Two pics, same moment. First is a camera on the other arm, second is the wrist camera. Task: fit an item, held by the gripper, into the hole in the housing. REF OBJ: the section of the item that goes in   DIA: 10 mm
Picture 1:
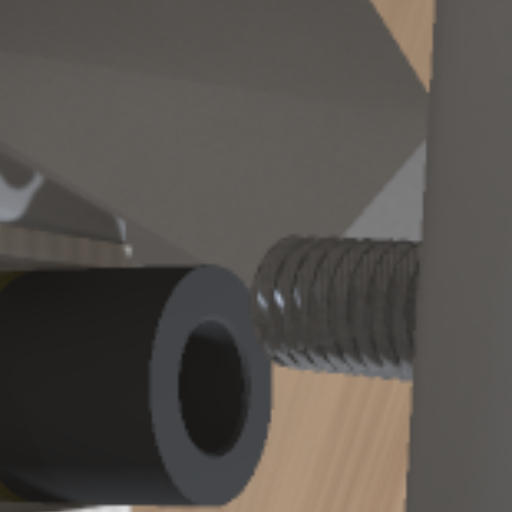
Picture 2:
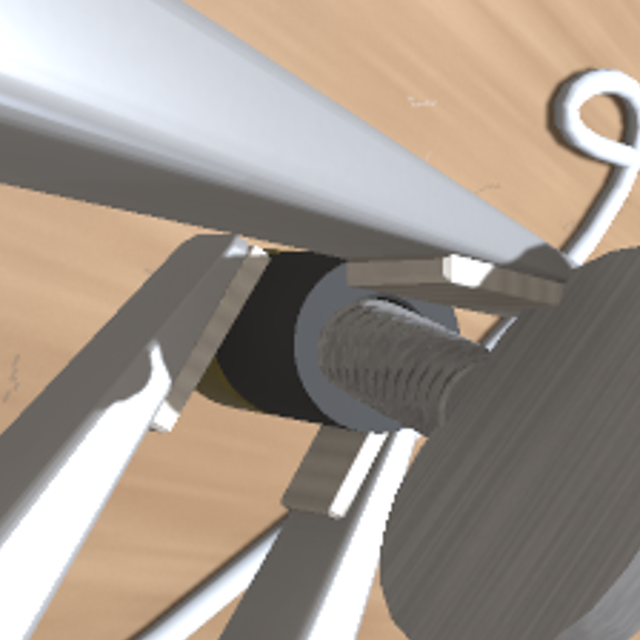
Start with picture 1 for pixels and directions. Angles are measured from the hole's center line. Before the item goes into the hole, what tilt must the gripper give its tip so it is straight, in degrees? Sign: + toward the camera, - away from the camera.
+11°

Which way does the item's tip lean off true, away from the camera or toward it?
Away

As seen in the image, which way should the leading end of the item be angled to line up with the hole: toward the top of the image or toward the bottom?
bottom

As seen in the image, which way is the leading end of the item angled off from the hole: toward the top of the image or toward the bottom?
top

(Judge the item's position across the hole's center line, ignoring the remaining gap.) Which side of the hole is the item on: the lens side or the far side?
the lens side

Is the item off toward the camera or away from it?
toward
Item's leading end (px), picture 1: (289, 302)
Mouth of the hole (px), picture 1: (216, 386)
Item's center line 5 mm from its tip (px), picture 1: (345, 306)
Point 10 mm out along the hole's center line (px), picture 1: (334, 386)
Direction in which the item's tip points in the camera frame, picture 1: [-0.87, -0.08, 0.48]
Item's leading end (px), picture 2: (364, 345)
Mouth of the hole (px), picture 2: (382, 345)
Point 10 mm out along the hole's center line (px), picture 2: (441, 353)
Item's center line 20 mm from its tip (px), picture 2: (487, 408)
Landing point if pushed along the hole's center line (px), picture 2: (318, 339)
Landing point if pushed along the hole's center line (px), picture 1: (195, 304)
